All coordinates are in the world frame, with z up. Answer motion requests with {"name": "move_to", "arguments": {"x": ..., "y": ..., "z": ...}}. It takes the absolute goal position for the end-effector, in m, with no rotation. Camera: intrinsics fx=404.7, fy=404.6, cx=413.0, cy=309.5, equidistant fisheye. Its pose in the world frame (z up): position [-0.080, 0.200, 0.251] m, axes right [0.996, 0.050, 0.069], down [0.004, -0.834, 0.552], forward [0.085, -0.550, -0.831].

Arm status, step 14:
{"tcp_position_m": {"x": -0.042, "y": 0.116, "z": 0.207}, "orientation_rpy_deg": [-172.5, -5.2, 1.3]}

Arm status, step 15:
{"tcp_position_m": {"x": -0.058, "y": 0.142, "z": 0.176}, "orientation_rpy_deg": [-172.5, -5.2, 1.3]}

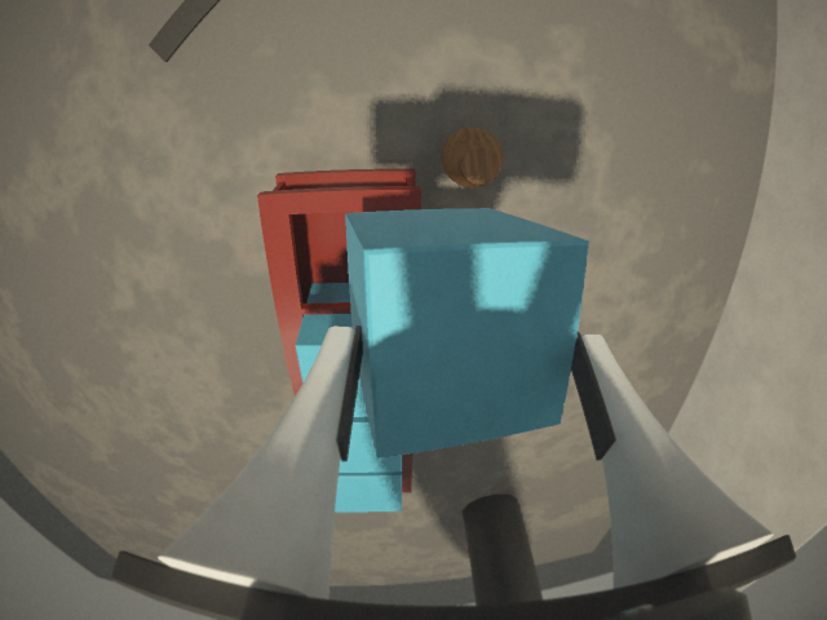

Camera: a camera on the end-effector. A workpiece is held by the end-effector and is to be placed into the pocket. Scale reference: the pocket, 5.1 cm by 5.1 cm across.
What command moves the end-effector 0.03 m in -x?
{"name": "move_to", "arguments": {"x": -0.088, "y": 0.142, "z": 0.176}}
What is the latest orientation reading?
[-172.5, -5.2, 1.3]
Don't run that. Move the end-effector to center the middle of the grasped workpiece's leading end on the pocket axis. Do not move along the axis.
{"name": "move_to", "arguments": {"x": -0.087, "y": 0.124, "z": 0.176}}
